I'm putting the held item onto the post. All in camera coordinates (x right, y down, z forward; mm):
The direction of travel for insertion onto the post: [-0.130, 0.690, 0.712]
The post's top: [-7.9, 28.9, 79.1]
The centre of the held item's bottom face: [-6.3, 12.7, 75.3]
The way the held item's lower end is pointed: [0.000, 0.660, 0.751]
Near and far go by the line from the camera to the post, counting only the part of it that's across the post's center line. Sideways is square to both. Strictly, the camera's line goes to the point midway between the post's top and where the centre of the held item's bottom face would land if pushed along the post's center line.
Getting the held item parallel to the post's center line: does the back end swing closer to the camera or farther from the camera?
farther

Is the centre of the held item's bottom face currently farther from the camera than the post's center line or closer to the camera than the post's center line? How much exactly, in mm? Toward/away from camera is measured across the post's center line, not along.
farther, 9 mm

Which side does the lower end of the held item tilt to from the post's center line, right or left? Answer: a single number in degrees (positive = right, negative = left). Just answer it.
+7
